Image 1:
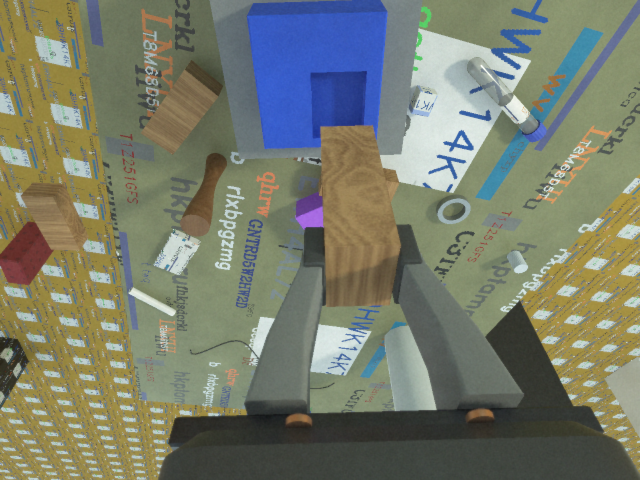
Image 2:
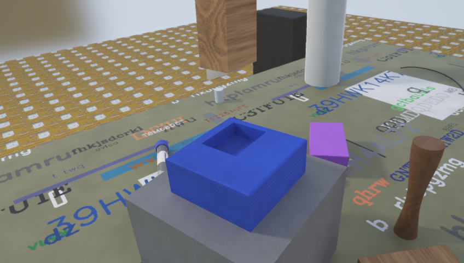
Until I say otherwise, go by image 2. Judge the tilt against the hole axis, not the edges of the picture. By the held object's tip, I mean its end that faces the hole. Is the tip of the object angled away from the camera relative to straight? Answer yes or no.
no
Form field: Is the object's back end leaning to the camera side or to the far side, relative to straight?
The back end leans 2° to the far side.
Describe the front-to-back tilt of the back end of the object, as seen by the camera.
Leaning away from the camera
